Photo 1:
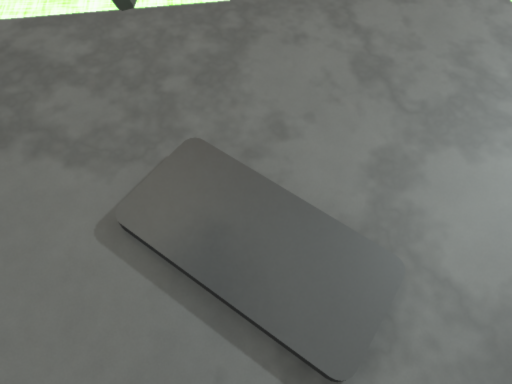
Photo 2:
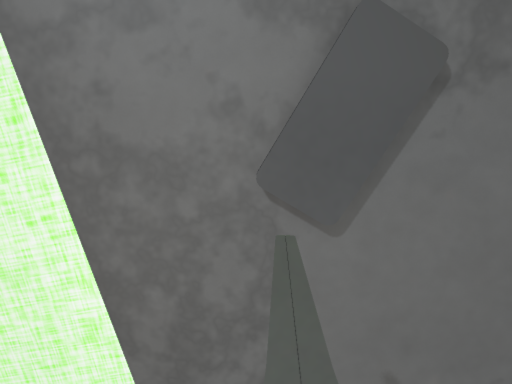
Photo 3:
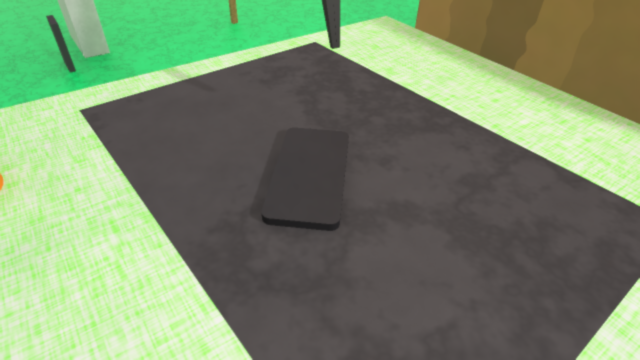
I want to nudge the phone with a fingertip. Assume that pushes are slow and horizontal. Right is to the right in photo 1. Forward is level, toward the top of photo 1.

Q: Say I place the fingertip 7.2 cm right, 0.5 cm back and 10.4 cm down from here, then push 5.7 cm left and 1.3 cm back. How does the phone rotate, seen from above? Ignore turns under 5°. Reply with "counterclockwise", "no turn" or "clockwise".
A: counterclockwise
